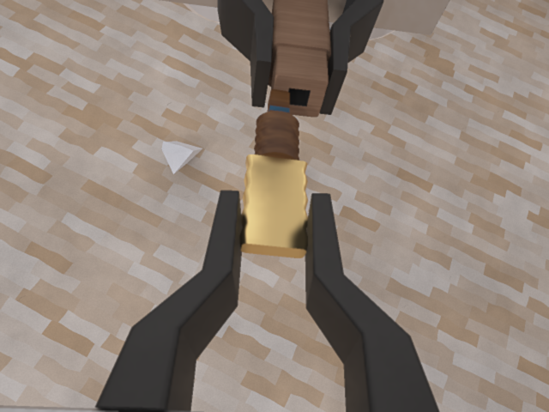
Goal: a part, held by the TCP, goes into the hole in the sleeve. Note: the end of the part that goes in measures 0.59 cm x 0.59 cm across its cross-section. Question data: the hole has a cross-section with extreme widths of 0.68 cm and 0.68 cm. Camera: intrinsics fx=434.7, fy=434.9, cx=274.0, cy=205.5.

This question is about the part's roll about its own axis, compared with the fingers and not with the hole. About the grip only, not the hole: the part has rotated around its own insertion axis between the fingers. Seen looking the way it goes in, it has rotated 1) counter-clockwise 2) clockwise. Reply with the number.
2
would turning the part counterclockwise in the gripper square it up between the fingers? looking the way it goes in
yes
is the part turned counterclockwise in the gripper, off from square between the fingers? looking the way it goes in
no
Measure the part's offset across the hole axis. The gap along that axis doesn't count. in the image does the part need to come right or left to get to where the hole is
right
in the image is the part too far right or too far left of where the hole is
too far left
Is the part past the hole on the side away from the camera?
No
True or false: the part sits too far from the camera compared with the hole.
False
